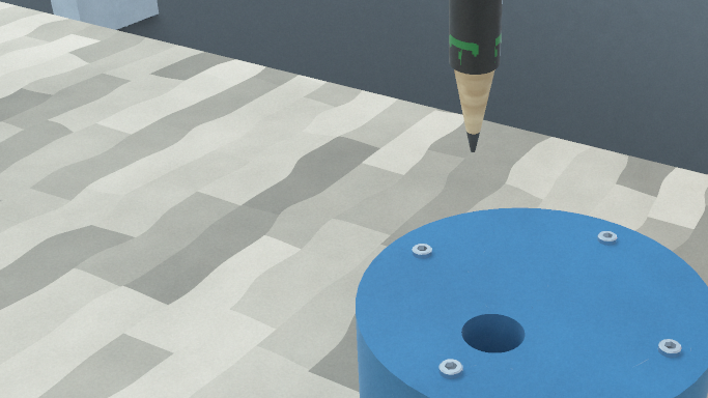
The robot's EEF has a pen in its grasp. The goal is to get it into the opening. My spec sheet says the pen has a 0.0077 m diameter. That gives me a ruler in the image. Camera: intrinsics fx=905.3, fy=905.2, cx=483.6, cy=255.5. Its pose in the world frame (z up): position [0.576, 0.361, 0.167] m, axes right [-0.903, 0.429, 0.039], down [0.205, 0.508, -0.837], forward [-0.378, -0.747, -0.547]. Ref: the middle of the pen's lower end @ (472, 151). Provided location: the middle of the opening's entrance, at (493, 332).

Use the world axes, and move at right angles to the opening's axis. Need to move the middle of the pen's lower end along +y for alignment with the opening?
no
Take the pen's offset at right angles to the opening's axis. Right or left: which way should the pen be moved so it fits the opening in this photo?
right
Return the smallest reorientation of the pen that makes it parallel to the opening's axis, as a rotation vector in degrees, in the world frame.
[8, -5, 0]
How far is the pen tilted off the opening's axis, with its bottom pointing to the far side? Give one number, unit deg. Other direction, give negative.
9
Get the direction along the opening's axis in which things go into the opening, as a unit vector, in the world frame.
[0.00, 0.00, -1.00]
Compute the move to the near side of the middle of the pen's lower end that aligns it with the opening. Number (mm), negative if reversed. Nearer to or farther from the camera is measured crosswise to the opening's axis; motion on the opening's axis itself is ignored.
-4.2
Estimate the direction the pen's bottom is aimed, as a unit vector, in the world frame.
[-0.08, -0.13, -0.99]
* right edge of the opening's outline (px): (524, 334)
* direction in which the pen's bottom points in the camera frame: [-0.02, 0.74, 0.67]
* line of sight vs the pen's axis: 55°
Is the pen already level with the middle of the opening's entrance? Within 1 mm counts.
no
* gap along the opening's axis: 40.1 mm
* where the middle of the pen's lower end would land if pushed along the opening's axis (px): (465, 345)
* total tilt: 9°
